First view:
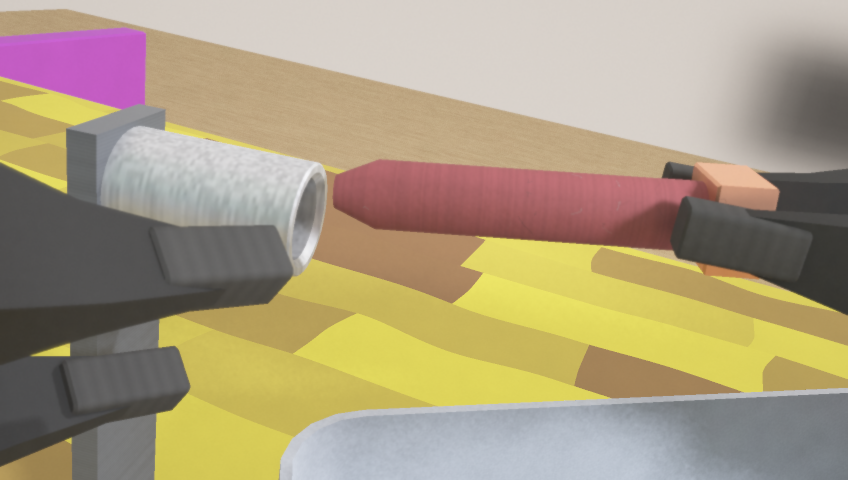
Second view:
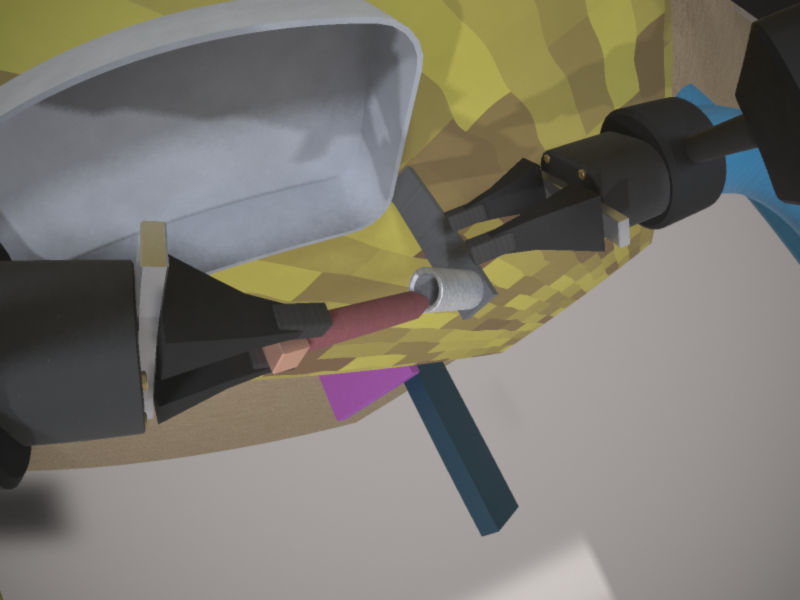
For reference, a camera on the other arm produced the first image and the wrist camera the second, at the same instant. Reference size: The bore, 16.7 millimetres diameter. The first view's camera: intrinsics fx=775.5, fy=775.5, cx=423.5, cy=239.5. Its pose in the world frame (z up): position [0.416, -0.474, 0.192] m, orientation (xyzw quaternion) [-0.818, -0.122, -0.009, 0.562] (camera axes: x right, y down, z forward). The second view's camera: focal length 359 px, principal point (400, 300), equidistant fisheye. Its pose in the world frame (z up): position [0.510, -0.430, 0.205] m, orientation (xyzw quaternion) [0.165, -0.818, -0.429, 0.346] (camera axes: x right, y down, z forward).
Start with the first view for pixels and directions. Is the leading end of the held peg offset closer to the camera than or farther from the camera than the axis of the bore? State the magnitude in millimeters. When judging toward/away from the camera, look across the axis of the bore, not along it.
2.2 mm closer
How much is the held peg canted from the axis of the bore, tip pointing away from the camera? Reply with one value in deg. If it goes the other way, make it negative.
-4
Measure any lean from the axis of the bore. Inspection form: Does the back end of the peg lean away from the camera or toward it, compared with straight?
The back end leans 4° away from the camera.
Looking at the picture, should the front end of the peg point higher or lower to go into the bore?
higher
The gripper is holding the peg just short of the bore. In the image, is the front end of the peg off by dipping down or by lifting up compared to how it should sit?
down
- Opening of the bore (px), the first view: (309, 220)
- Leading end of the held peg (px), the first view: (335, 191)
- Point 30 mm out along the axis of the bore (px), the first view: (456, 252)
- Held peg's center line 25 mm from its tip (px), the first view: (463, 200)
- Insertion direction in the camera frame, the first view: [-0.97, -0.21, 0.12]
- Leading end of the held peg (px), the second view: (424, 302)
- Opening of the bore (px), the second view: (424, 289)
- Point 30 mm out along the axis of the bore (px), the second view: (379, 290)
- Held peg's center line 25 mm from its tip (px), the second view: (385, 312)
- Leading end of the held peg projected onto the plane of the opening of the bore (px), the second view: (430, 301)
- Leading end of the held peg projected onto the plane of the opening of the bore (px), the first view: (313, 186)
